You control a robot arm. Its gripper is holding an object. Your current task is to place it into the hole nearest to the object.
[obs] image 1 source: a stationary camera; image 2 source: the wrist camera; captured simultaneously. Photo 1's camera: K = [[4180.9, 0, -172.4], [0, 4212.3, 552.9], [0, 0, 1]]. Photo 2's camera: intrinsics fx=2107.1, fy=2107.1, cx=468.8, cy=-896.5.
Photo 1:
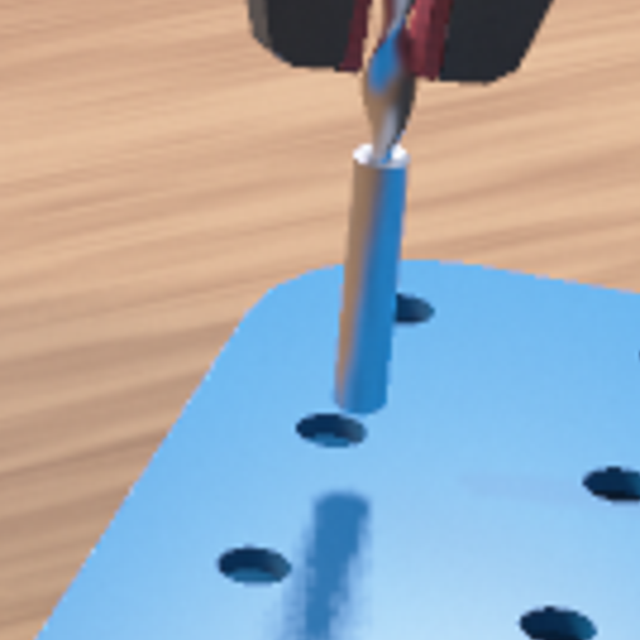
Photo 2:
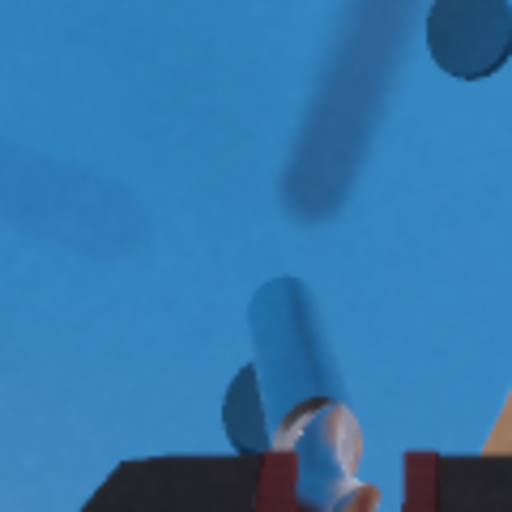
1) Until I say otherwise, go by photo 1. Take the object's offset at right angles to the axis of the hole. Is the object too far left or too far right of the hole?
right

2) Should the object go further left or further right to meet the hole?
left

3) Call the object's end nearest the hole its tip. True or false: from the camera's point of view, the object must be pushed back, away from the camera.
True

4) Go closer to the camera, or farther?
Farther.
